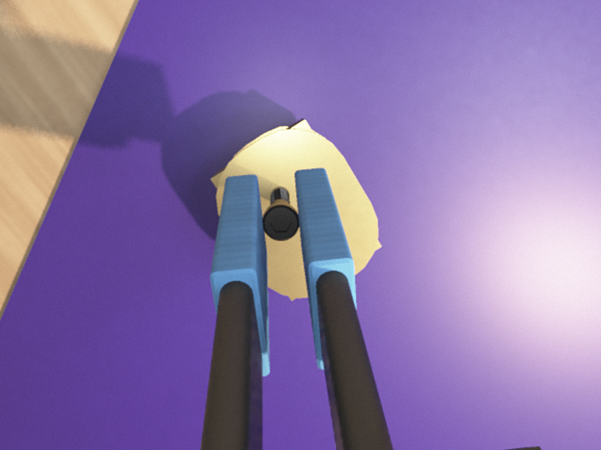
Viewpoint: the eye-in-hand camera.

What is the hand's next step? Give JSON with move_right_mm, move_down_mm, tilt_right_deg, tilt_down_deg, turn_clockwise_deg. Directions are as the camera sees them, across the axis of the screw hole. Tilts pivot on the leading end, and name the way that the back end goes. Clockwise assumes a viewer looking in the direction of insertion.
{"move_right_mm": 0.0, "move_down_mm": 0.1, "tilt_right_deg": 0, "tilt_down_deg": 0, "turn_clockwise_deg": 0}

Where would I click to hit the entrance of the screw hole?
(279, 196)

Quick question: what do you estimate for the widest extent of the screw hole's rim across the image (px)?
20

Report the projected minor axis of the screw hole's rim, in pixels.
19

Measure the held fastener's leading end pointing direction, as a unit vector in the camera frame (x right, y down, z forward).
[-0.08, -0.23, 0.97]

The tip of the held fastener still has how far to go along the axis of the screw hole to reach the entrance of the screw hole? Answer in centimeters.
Can't tell exactly when looking along the axis: about 0.00 to 0.50 cm. A look from the side would help.

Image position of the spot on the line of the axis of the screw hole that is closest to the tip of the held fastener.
(279, 197)

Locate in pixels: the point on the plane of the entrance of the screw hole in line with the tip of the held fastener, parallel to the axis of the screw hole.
(279, 195)
